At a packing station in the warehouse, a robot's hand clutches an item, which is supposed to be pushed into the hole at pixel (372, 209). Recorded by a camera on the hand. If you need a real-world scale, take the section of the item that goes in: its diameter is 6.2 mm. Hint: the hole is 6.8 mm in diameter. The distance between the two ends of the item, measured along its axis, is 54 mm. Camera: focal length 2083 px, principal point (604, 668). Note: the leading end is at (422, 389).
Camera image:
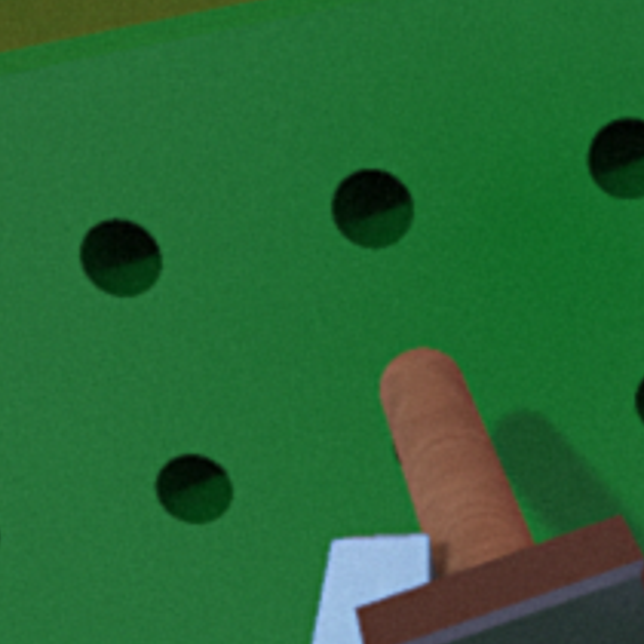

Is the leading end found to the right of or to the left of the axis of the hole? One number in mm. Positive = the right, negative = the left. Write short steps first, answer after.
Leading end at (422, 389), hole at (372, 209)
Gap along the axis ≈ 25.7 mm
Pushed straight in, it lands at (438, 273)
Its miss has a component of 76.3 px to the right
Scale that way ≈ 12.21 px/mm
Offset = 76.3 / 12.21 = 6.2 mm
Answer: 6.2

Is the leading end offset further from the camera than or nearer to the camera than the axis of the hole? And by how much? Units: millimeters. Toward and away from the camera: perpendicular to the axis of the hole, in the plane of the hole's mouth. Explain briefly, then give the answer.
Leading end at (422, 389), hole at (372, 209)
Gap along the axis ≈ 25.7 mm
Pushed straight in, it lands at (438, 273)
Its miss has a component of 49.1 px further from the camera
Scale that way ≈ 11.68 px/mm
Offset = 49.1 / 11.68 = 4.2 mm
Answer: 4.2 mm further

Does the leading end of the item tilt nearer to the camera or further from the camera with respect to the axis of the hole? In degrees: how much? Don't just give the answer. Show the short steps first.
Leading end at (422, 389)
30 mm back along its center line: (481, 550)
If it were straight, that would be at (396, 577)
The difference has a component of 38.9 px nearer to the camera
At about 14.89 px/mm, that's 38.9 / 14.89 = 2.6 mm
Its rear end leans asin(2.6 / 30) = 5° that way, so its leading end points further from the camera
Answer: 5° further
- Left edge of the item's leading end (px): (380, 382)
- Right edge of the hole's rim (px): (413, 217)
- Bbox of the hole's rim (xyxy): [331, 168, 414, 249]
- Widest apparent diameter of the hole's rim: 84 px
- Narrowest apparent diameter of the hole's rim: 79 px
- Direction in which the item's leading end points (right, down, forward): [-0.20, -0.44, 0.88]
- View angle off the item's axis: 20°
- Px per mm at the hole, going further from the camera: 11.8
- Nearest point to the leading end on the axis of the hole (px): (346, 317)
